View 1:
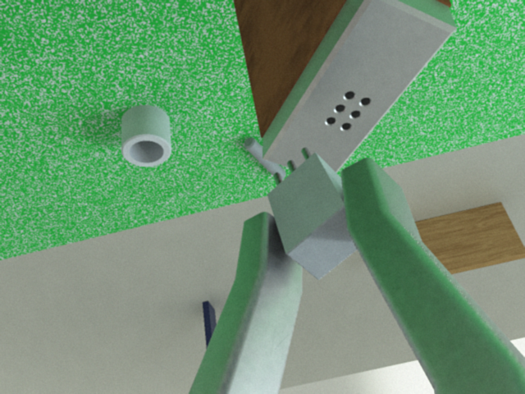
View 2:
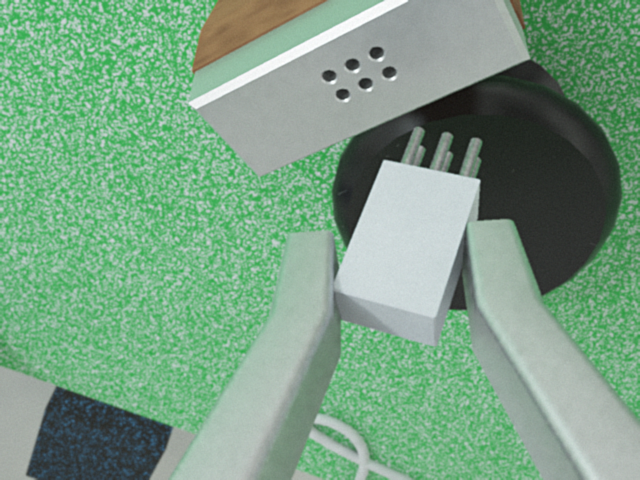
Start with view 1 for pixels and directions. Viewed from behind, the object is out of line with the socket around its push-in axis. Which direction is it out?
Clockwise
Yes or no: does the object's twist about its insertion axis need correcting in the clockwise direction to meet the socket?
No
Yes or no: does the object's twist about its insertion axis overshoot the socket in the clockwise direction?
Yes
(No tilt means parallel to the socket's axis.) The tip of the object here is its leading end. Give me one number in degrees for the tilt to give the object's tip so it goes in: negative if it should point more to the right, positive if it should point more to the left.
-13°
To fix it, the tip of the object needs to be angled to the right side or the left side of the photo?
It needs to be angled to the right side.
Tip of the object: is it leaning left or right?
Left.
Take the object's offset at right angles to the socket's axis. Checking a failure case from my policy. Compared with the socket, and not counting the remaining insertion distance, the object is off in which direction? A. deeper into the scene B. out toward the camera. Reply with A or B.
A
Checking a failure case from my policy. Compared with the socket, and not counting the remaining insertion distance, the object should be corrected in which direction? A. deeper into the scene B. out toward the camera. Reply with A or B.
B
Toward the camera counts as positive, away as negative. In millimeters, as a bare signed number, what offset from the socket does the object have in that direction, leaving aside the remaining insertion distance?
-4.4
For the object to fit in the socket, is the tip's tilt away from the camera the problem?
Yes
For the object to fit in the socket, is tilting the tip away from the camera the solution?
No
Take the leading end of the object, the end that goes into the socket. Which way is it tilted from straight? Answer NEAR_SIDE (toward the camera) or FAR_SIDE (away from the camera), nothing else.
FAR_SIDE
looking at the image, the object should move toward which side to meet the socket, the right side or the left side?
the right side
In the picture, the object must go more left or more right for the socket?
More right
